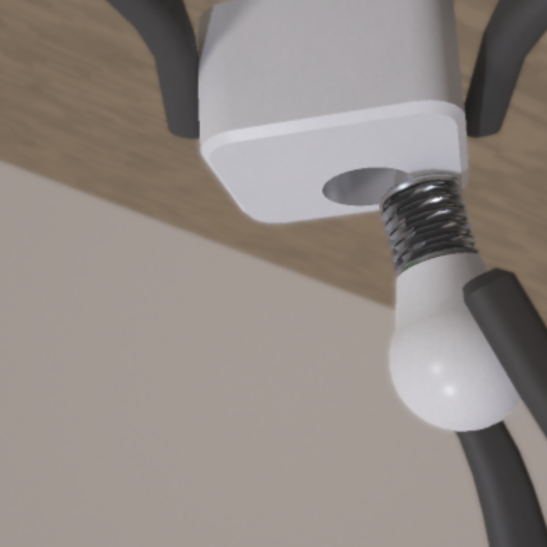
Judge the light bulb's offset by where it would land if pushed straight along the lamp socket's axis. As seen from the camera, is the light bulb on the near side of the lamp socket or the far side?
far
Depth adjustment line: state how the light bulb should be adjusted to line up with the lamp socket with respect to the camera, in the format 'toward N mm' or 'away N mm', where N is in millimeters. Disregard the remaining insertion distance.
toward 2 mm
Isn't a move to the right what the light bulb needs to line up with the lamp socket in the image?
No
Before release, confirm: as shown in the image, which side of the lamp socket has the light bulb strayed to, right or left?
Right
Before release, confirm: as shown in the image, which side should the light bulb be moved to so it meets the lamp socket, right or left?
Left
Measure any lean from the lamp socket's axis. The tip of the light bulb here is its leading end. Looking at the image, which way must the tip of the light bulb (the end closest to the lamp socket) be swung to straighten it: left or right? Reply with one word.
right
